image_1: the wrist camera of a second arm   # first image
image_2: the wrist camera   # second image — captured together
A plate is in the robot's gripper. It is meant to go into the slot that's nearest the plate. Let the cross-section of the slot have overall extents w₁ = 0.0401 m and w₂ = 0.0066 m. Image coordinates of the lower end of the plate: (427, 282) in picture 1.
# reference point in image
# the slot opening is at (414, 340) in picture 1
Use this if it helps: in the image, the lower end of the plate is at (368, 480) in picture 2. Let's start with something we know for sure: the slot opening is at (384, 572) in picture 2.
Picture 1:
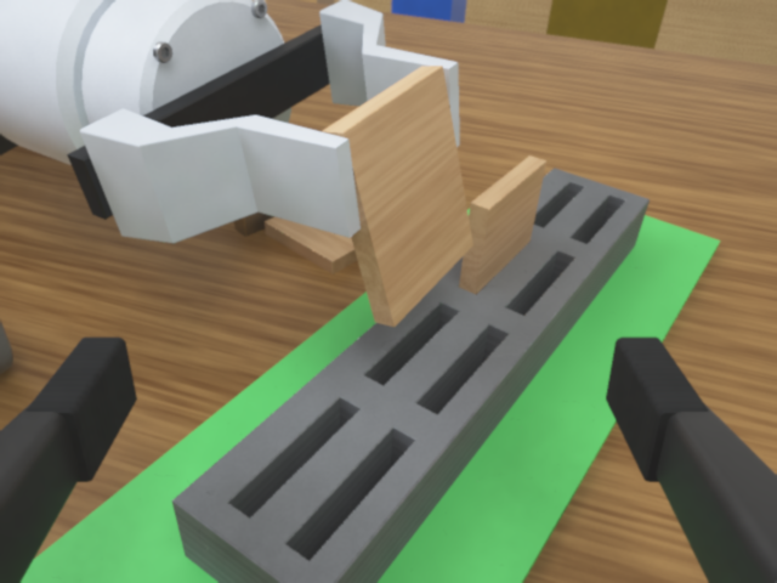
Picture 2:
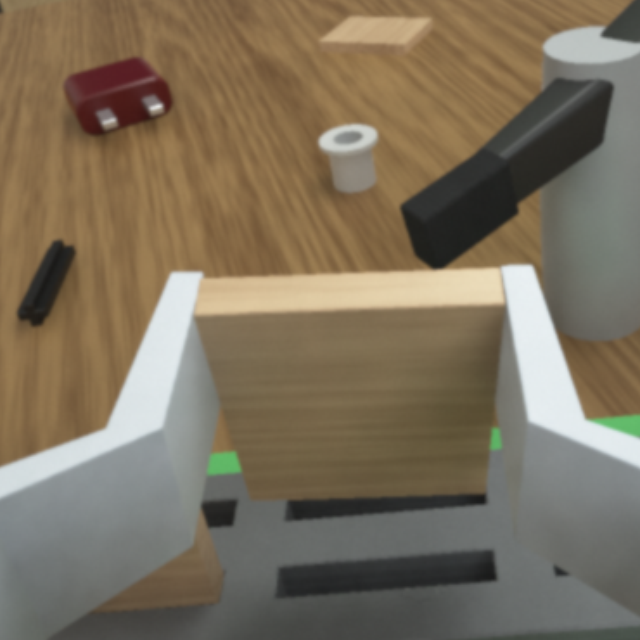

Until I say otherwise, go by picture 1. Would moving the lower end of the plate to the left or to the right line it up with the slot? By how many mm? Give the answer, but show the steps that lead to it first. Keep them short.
Bottom at (427, 282), slot at (414, 340)
Gap along the axis ≈ 21.8 mm
Pushed straight in, it lands at (420, 343)
Its miss has a component of 6.4 px to the right
Scale that way ≈ 3.49 px/mm
Offset = 6.4 / 3.49 = 1.8 mm
Final answer: Left, 1.8 mm
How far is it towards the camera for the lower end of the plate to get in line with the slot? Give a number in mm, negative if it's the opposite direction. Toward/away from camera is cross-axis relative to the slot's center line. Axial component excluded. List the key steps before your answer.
Picture 1: bottom at (427, 282), slot at (414, 340)
Picture 2: bottom at (368, 480), slot at (384, 572)
Let g be the gap along the axis, d the offset away from picture 1's camera, and s the offset to the right in picture 1
s ≈ 1.8 mm
In picture 1 it looks 15.8 mm out along the axis: 0.75 g + 0.66 d = 15.8
In picture 2 it looks 0.2 mm across the axis (right is positive): -0.94 d - 0.34 s = 0.2
Solving: g = 21.8 mm, d = -0.9 mm
Final answer: -0.9
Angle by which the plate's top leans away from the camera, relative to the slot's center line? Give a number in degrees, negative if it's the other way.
3
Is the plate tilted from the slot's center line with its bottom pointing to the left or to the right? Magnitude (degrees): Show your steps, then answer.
Bottom at (427, 282)
50 mm back along its center line: (387, 101)
If it were straight, that would be at (445, 102)
The difference has a component of 58.4 px to the left
At about 4.44 px/mm, that's 58.4 / 4.44 = 13.2 mm
Its top leans asin(13.2 / 50) = 15° that way, so its bottom points to the right
Final answer: Right, 15°
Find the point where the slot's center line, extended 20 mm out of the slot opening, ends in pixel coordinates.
(419, 285)
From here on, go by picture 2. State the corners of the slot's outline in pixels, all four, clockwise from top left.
(278, 566), (492, 548), (496, 580), (274, 597)
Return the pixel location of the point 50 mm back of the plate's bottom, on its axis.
(349, 296)
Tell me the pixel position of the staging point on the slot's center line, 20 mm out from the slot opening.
(370, 497)
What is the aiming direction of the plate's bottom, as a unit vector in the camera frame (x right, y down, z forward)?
[0.03, 0.71, 0.71]
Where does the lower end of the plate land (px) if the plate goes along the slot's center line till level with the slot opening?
(384, 563)
